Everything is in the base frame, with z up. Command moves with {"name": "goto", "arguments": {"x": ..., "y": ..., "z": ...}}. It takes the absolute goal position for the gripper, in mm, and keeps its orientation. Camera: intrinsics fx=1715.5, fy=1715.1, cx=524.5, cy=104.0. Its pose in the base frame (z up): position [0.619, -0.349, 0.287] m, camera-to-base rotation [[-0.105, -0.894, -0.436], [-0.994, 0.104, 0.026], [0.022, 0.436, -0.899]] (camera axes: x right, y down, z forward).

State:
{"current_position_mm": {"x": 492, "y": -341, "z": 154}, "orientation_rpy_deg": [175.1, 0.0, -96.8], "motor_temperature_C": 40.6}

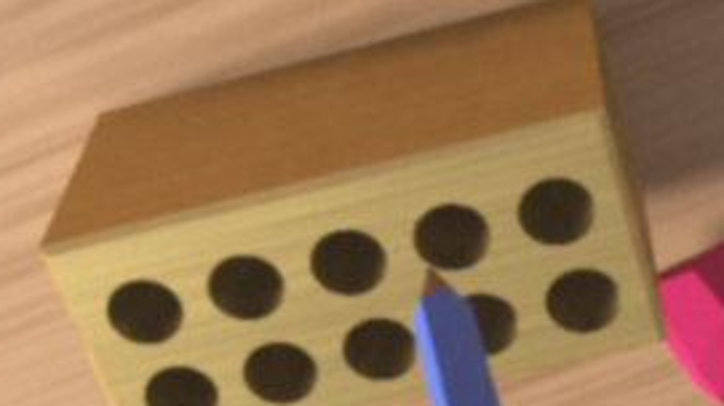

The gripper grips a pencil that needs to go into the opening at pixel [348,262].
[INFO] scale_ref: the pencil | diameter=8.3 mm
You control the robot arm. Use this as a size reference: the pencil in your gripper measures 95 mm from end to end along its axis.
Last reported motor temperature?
40.6 C
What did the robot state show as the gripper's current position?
{"x": 492, "y": -341, "z": 154}
